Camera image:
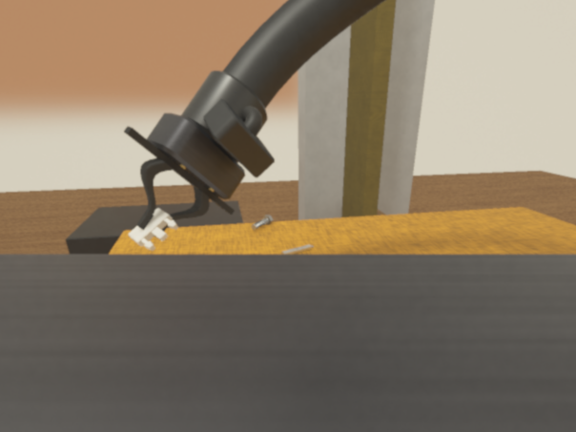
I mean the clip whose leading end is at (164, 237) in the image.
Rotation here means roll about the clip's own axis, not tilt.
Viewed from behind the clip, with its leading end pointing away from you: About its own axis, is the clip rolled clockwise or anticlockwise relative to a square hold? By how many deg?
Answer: anticlockwise, 15 degrees
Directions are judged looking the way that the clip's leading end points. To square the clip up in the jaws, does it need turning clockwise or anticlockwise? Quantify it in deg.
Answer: clockwise, 15 degrees
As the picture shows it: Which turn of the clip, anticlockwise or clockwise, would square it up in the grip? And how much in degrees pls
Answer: anticlockwise, 15 degrees
